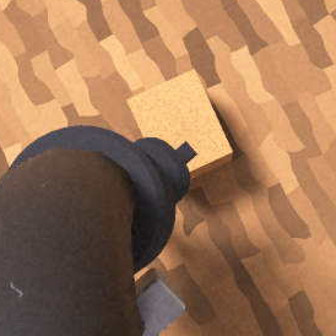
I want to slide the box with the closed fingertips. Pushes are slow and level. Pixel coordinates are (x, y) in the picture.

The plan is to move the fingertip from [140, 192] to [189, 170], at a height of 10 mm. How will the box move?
It slides, and turns counterclockwise by about 35° (seen from above).
